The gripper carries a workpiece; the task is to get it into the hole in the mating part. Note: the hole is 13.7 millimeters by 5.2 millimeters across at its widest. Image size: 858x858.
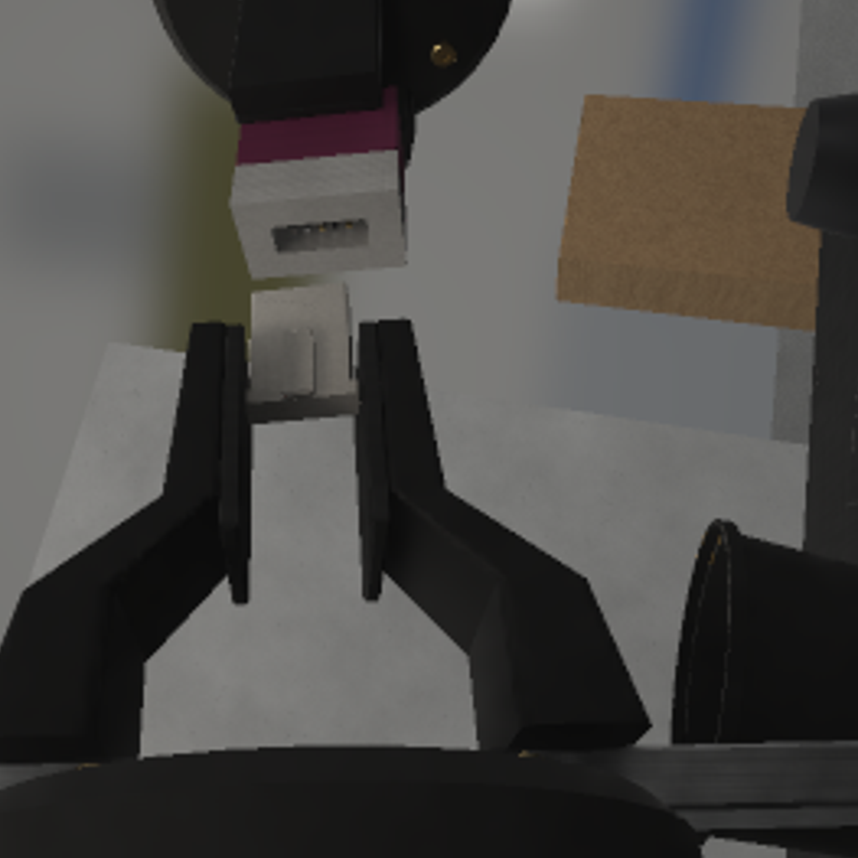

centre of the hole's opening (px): [321, 236]
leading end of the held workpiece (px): [300, 296]
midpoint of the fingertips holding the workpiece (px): [302, 372]
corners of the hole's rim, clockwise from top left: [270, 227], [366, 218], [371, 245], [277, 253]
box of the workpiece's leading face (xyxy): [250, 280, 349, 311]
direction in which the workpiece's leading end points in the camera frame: [-0.02, -0.82, 0.58]
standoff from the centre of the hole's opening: 10 mm
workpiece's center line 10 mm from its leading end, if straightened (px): [297, 352]
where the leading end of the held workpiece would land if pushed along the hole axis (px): [304, 243]
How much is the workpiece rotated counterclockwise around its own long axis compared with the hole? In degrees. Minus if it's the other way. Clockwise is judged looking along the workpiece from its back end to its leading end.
-1
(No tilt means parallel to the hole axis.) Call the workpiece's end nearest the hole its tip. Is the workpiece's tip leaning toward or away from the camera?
It's leaning toward the camera.
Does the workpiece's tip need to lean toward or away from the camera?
It needs to lean away from the camera.
